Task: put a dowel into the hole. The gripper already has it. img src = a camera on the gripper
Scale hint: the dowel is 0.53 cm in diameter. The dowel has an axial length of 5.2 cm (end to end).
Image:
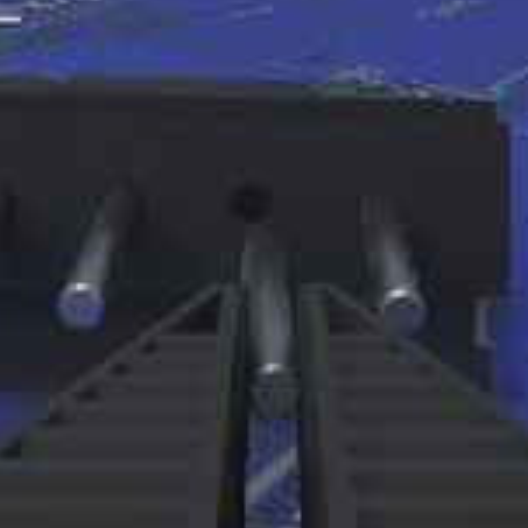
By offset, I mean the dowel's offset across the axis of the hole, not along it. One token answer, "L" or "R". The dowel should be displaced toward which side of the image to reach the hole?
L
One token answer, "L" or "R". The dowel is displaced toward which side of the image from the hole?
R
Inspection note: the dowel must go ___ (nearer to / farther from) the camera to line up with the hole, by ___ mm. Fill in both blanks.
Nearer to, 1.9 mm
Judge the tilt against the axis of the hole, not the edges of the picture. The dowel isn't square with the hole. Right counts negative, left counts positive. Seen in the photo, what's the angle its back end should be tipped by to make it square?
2°
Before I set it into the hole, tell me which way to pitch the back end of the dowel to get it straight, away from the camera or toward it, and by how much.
Away from the camera by 6°
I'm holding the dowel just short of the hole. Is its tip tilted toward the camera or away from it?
Away from the camera.
